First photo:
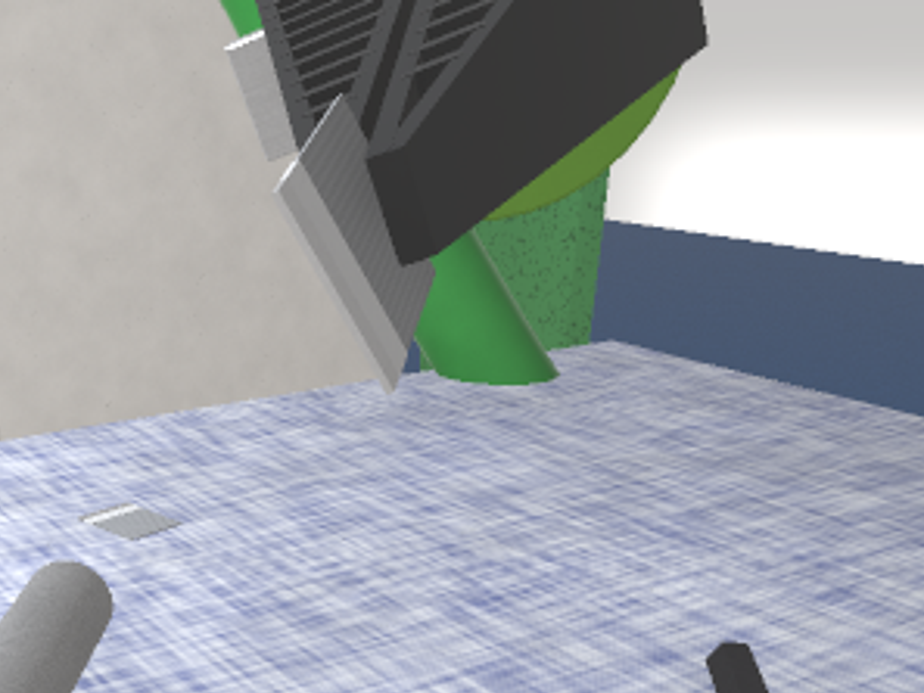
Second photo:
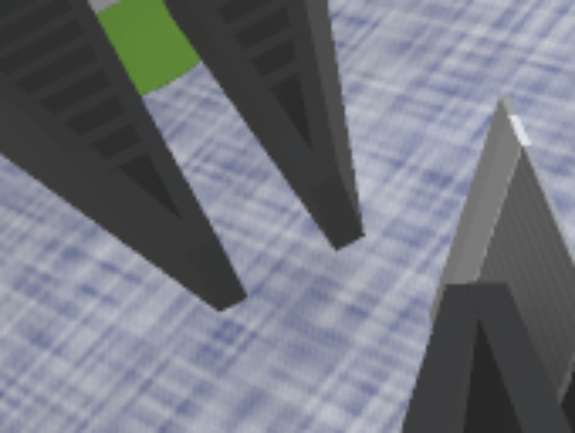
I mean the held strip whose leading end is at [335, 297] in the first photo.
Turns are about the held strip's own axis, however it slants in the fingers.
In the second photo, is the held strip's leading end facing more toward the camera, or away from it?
away
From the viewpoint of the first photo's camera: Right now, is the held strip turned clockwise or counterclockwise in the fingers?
counterclockwise
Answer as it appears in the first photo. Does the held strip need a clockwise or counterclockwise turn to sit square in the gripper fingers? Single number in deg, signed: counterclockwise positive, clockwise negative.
-10
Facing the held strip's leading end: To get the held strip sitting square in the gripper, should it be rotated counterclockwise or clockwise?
clockwise
